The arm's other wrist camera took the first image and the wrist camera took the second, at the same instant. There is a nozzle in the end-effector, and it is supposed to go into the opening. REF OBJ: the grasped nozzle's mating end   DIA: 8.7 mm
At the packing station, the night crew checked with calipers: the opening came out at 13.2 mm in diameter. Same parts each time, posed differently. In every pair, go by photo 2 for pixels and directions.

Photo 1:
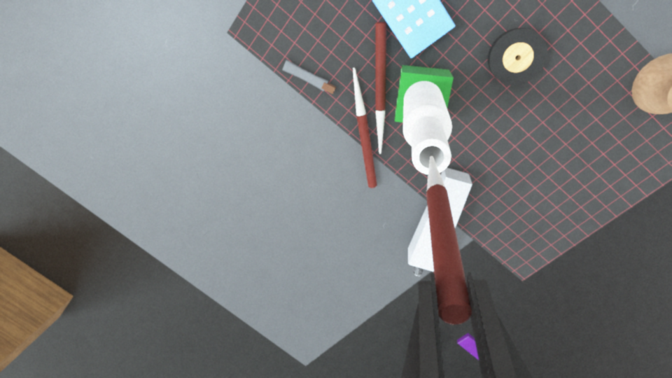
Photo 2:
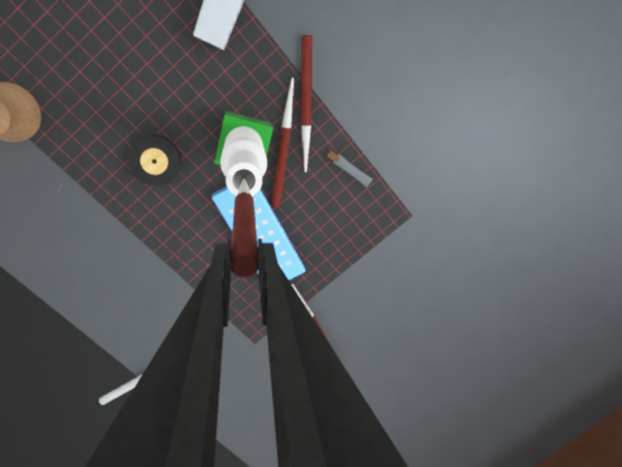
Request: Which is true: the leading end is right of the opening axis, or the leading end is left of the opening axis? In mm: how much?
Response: 0.0 mm
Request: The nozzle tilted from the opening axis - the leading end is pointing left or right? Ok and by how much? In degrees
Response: 0°
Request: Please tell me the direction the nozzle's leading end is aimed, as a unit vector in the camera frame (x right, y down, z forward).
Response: [-0.13, -0.33, 0.94]
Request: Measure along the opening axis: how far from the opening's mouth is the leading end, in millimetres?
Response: 0.2 mm

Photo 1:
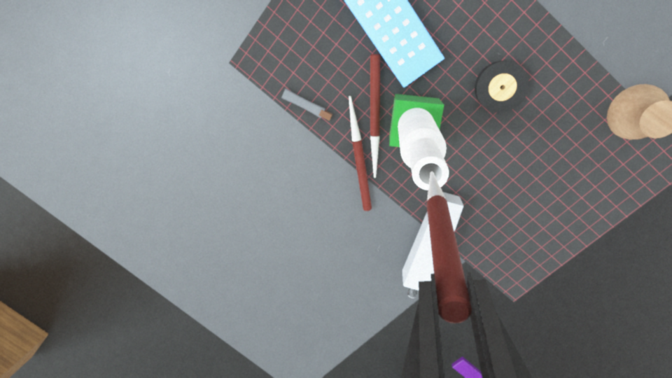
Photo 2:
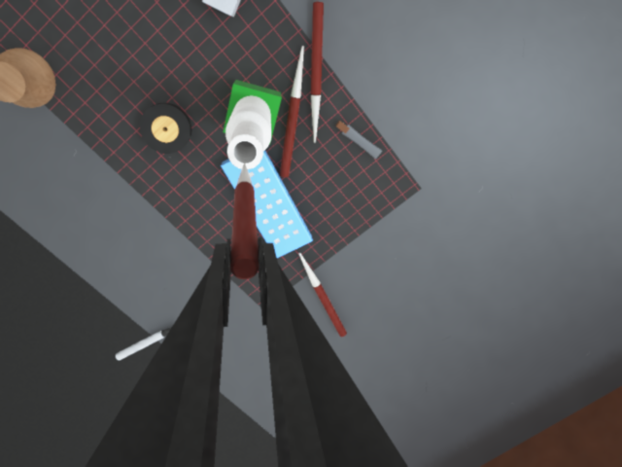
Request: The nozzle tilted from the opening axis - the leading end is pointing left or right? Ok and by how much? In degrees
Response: left, 3°
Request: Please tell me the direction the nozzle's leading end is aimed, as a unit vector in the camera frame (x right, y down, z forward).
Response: [-0.12, -0.40, 0.91]
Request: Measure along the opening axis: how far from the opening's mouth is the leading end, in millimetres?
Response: 11.1 mm
